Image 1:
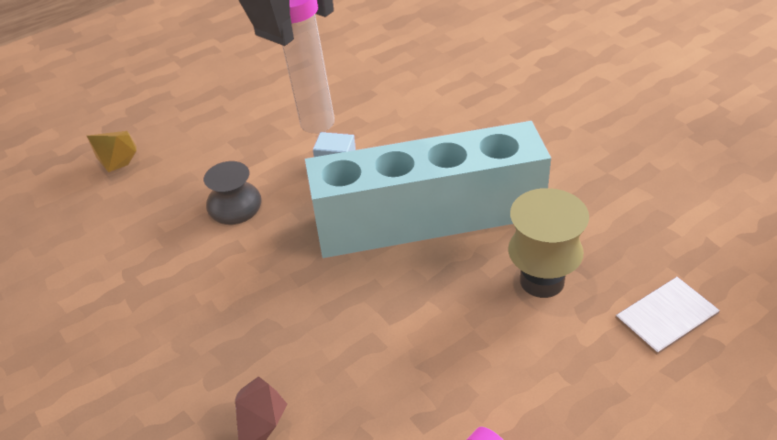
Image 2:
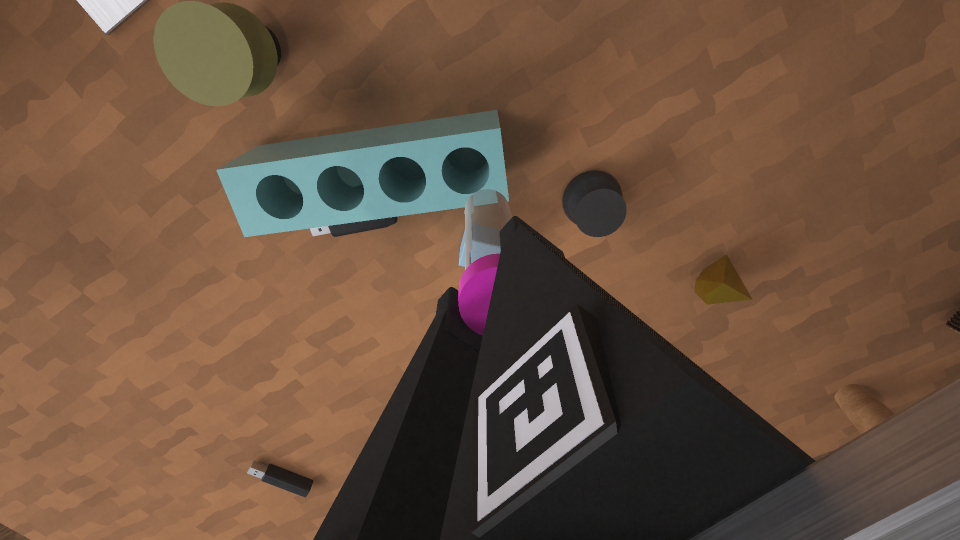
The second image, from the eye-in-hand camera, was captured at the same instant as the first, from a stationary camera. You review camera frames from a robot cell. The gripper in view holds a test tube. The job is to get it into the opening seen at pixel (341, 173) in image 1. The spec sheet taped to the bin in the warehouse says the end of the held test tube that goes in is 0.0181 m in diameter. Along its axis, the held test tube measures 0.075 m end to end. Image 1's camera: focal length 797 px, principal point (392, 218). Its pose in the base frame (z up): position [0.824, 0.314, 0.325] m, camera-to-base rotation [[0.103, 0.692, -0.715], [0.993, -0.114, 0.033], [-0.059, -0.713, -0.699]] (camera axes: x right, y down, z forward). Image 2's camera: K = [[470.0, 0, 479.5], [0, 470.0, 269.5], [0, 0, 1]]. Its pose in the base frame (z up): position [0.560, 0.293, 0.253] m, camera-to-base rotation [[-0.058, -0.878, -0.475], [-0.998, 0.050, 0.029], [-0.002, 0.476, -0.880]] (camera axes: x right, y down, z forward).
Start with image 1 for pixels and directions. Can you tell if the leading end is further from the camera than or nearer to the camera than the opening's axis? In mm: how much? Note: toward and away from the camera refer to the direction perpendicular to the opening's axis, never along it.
further, 8.4 mm
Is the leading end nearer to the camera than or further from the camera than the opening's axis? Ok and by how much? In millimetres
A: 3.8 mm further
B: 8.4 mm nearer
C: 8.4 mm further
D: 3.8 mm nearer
C
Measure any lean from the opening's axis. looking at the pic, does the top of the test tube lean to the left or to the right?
left
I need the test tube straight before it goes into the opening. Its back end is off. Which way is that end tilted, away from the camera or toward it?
Toward the camera.
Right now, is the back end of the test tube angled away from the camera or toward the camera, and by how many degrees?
Toward the camera, 2 degrees
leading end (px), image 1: (317, 123)
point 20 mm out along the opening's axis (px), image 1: (337, 144)
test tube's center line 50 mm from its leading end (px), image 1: (300, 41)
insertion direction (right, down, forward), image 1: [0.06, 0.71, 0.70]
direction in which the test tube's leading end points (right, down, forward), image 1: [0.09, 0.68, 0.73]
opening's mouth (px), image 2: (465, 171)
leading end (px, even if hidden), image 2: (486, 210)
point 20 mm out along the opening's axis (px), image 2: (464, 185)
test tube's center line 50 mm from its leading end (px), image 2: (494, 262)
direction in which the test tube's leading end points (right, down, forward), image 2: [-0.03, -0.44, 0.90]
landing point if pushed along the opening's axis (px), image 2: (486, 187)
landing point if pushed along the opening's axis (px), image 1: (324, 165)
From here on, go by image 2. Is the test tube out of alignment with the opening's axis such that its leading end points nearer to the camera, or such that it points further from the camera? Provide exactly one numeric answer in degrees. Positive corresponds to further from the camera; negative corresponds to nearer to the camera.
2
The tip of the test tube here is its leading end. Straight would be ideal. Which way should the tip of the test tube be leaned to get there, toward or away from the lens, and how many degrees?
Toward the lens, 2°
